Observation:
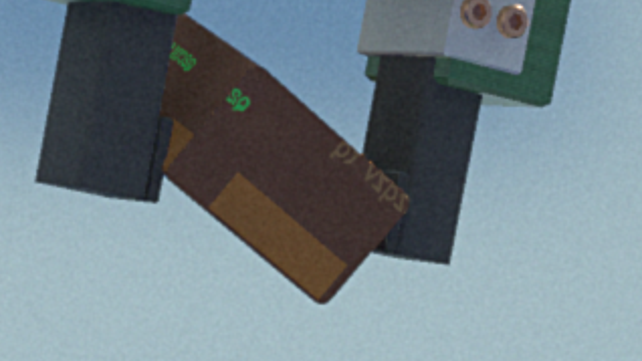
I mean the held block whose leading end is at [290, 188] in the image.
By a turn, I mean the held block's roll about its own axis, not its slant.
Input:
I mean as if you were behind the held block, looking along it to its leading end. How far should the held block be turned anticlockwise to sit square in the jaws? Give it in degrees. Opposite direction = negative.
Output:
-24

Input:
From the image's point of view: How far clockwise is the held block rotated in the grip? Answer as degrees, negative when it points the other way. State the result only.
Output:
+24
